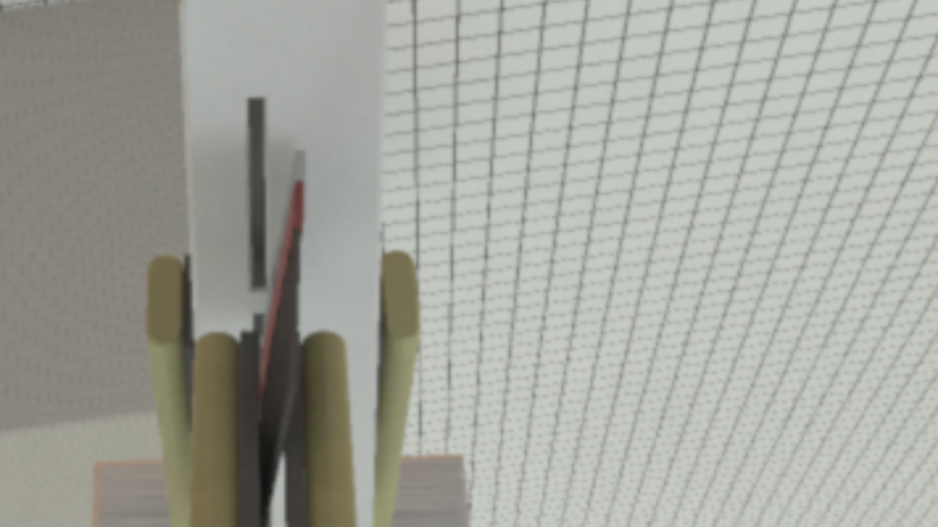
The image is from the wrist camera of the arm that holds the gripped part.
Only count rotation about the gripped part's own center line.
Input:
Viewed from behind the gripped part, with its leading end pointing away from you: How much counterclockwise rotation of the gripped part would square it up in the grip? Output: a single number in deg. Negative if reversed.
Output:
8
